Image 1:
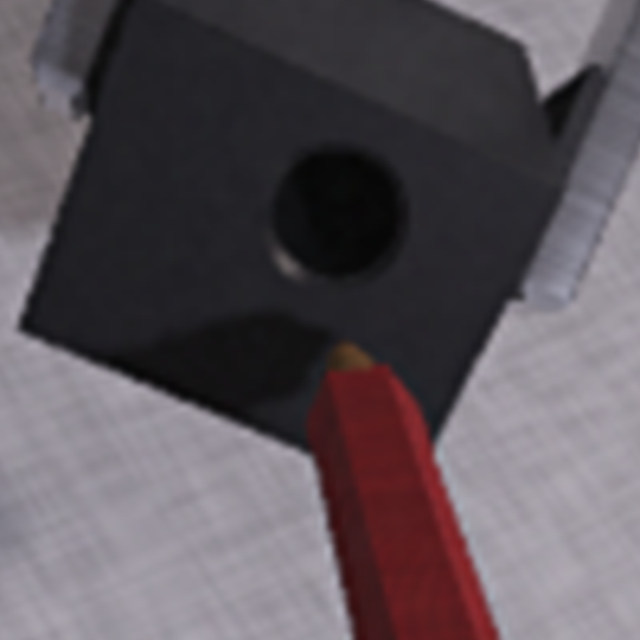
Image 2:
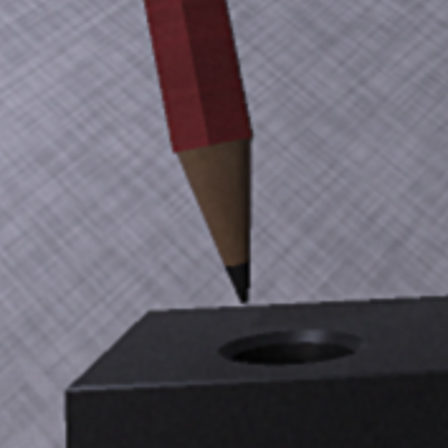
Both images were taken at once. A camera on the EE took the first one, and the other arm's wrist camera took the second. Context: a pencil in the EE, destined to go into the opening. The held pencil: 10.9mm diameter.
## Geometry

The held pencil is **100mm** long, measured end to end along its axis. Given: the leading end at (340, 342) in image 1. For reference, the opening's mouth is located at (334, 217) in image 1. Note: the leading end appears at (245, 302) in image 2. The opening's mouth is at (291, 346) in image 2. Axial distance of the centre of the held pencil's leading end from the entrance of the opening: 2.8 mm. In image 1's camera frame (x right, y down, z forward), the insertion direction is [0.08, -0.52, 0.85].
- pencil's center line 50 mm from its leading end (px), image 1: (405, 569)

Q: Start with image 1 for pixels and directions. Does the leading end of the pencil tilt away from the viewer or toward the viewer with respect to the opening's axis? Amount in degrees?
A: toward, 0.8°

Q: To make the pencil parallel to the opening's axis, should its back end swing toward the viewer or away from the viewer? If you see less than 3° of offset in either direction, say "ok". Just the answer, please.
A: ok
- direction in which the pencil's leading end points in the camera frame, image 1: [-0.06, -0.54, 0.84]

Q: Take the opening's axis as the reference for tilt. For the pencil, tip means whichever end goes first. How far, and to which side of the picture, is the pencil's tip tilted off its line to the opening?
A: 8.3° to the left
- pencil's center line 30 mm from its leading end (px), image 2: (196, 55)

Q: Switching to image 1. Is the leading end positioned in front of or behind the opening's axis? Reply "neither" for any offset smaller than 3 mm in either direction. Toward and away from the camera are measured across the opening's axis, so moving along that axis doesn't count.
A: behind

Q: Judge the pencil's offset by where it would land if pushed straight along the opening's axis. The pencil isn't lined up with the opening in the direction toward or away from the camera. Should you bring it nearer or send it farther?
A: Nearer
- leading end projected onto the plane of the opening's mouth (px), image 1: (341, 333)
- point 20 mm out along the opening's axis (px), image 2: (281, 154)
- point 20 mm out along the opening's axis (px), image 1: (326, 277)
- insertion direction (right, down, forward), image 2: [0.06, 0.99, -0.10]
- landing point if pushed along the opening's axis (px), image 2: (246, 327)
